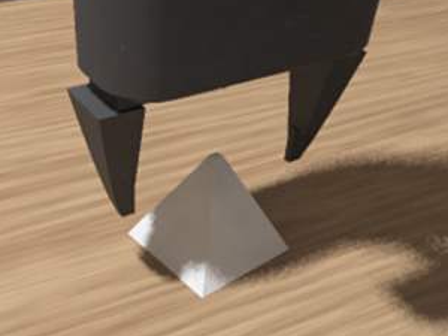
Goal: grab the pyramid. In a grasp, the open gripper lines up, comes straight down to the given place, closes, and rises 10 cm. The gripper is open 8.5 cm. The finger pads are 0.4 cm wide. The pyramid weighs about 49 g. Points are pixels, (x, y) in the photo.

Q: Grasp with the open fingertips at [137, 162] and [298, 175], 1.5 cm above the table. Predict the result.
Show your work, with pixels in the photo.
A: Way in: clear.
Between the pads: nothing. They close 1.3 cm to the side of it.
Answer: The fingers miss it, and close on air.
